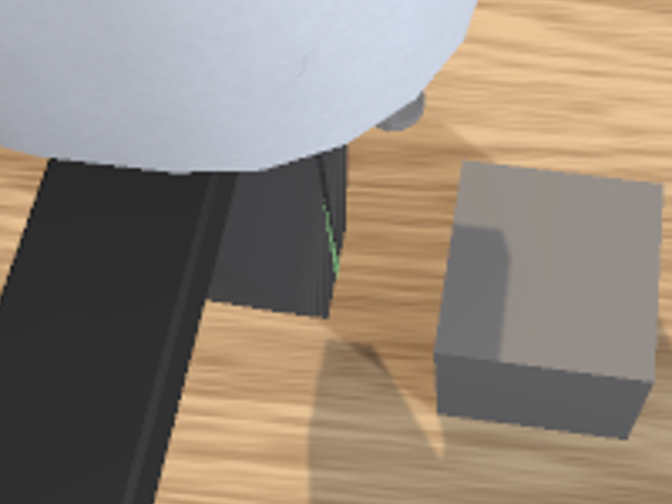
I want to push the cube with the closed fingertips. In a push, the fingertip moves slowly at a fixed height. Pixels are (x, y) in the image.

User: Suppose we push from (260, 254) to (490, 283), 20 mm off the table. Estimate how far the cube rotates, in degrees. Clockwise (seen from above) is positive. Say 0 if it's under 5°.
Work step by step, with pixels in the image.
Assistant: In the image, it goes mostly right.
The center of mass is at (546, 303). Projected to the push's height, it's at (549, 288).
The push's line passes through the center of mass.
Pushing right, through the center of mass, slides it with almost no turn.
Answer: 0
